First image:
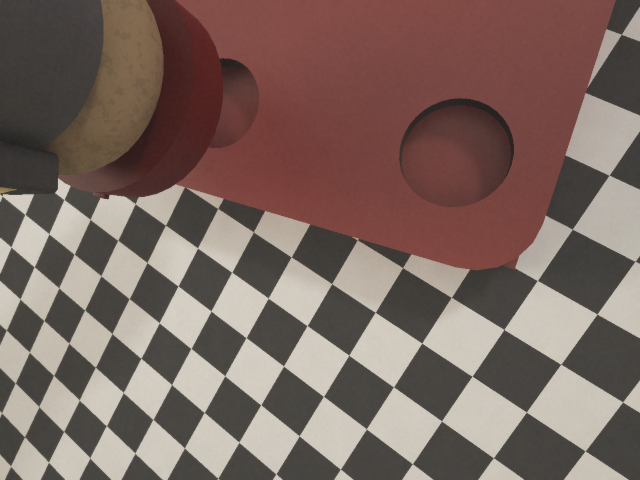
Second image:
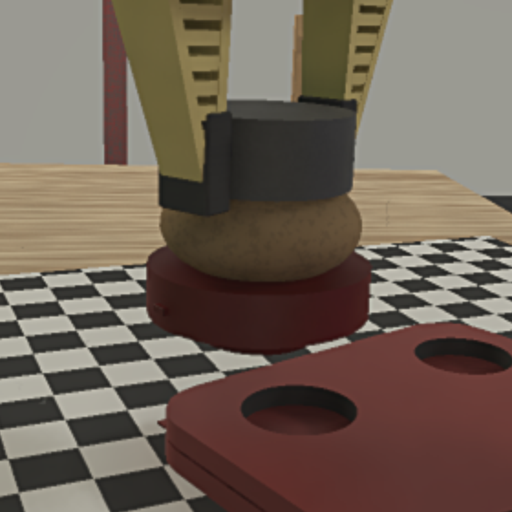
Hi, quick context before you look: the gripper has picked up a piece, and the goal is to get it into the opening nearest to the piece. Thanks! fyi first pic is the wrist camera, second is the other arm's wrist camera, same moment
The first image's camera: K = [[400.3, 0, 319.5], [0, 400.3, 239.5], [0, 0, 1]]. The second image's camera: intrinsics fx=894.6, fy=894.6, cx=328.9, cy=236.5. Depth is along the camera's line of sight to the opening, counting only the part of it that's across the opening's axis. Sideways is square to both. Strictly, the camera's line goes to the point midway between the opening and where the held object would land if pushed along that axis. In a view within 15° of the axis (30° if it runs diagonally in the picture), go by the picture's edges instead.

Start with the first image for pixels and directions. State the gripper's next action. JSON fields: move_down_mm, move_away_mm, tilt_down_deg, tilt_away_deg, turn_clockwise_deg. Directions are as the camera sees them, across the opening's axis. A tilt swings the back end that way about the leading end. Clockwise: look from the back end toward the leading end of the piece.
{"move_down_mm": -9.4, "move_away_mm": -4.1, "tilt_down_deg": 0, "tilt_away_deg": 0, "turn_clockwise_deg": 0}
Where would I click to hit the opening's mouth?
[218, 103]
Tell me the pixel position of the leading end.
[155, 107]
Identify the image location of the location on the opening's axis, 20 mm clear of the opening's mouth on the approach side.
[176, 78]
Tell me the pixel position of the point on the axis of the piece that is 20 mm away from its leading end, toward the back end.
[92, 79]
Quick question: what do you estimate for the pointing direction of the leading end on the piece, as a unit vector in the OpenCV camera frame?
[0.32, 0.00, 0.95]
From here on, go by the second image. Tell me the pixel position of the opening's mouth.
[299, 408]
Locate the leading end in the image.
[258, 334]
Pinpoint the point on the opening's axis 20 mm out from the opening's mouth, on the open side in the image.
[302, 328]
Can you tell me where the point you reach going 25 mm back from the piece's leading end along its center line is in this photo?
[261, 229]
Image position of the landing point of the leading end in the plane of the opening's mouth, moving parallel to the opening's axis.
[255, 408]
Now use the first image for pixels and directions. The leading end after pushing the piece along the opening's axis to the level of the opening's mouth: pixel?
[196, 126]
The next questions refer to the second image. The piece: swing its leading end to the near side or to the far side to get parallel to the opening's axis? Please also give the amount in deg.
0°
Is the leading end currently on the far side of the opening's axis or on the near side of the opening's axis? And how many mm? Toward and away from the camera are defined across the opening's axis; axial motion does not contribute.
0.6 mm to the near side
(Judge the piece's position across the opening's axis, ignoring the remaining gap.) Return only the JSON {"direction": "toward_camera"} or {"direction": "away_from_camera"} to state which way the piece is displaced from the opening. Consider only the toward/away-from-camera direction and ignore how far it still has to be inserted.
{"direction": "toward_camera"}
